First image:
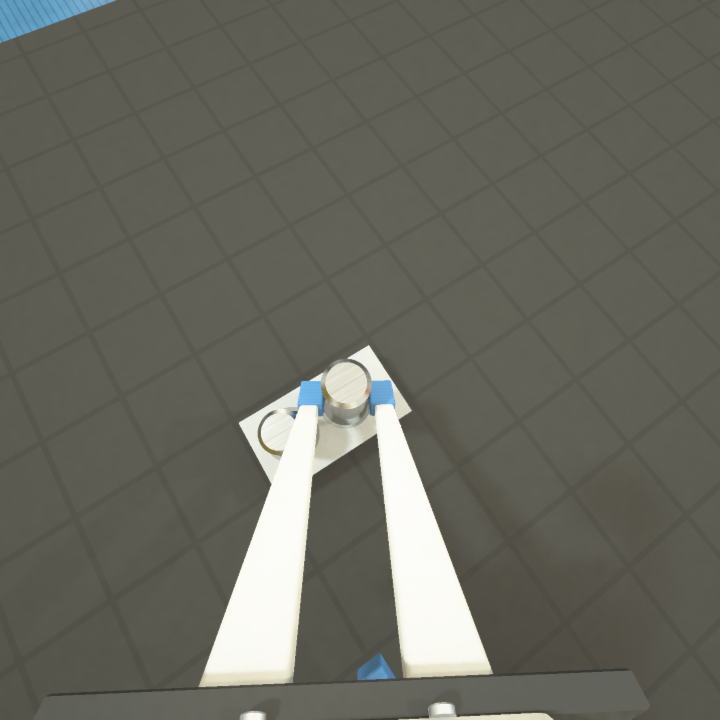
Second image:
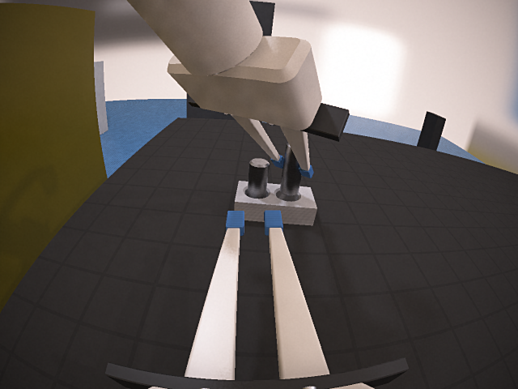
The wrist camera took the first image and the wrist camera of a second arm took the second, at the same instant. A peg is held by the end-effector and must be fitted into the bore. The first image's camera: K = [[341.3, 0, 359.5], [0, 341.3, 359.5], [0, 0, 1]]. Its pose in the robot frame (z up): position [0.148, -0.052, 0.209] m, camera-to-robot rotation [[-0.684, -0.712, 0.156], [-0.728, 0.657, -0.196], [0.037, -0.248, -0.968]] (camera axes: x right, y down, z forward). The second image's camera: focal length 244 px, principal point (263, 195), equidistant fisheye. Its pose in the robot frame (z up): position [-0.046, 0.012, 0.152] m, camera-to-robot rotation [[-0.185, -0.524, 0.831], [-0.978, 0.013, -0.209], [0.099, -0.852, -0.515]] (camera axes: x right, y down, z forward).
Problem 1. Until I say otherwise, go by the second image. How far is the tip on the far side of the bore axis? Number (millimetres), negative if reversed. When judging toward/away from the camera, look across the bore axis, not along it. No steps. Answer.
-0.3
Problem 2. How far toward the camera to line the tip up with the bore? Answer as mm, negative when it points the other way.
-0.3
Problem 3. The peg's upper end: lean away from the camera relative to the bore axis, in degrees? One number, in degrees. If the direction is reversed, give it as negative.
-0.1
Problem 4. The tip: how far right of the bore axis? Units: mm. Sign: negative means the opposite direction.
0.9
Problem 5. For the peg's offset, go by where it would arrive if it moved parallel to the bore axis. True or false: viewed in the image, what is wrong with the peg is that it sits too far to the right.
True
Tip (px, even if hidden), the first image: (346, 400)
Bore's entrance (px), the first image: (345, 401)
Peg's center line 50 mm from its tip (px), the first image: (346, 384)
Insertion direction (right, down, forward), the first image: [-0.04, 0.25, 0.97]
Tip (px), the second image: (288, 192)
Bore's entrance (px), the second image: (287, 194)
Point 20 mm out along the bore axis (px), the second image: (290, 177)
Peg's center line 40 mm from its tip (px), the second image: (294, 157)
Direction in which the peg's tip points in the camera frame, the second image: [-0.10, 0.85, 0.52]
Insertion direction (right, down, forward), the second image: [-0.10, 0.85, 0.51]
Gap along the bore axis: 2.7 mm
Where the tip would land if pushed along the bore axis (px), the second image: (288, 194)
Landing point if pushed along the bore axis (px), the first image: (346, 401)
